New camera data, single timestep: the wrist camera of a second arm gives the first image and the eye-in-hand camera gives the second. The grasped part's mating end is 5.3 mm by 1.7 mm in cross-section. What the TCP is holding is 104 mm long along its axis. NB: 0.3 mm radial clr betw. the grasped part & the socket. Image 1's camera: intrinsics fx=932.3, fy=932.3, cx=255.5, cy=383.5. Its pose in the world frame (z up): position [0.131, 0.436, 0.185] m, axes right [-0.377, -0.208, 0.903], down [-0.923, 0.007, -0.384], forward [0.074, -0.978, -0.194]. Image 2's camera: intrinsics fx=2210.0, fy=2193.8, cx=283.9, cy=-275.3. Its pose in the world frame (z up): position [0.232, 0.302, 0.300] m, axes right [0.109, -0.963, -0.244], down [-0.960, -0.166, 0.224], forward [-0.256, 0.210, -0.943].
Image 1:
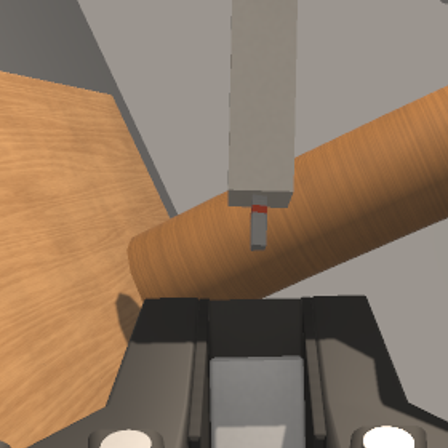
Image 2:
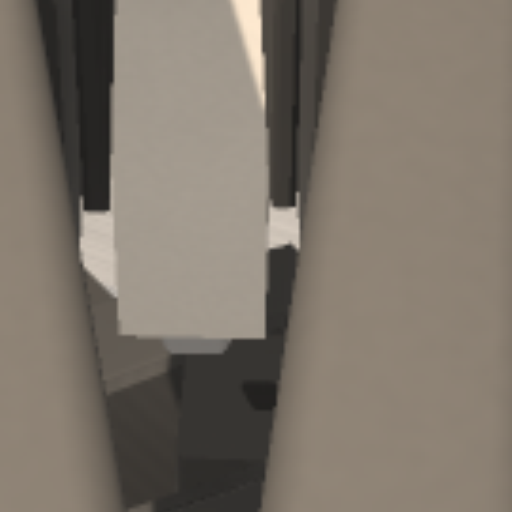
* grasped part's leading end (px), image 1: [258, 247]
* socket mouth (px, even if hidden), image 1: [254, 304]
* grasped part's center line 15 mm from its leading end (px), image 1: [260, 115]
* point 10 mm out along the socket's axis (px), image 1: [252, 220]
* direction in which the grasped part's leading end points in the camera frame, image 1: [-0.02, 1.00, 0.00]
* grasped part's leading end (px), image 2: [195, 343]
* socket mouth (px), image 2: [284, 396]
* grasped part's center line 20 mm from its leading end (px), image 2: [192, 147]
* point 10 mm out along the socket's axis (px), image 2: [286, 301]
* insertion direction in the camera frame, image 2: [-0.01, 0.81, 0.58]
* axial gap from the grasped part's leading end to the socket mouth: 5.9 mm
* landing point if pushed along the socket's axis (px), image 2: [196, 398]
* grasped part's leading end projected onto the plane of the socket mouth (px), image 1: [259, 299]
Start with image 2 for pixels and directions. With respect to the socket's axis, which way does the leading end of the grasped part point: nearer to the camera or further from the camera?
further
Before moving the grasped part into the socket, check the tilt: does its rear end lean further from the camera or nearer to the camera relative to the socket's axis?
nearer
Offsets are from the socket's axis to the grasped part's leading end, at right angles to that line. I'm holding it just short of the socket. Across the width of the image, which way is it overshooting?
To the left.
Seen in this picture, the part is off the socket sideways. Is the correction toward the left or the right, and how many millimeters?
Toward the right, 6.0 mm
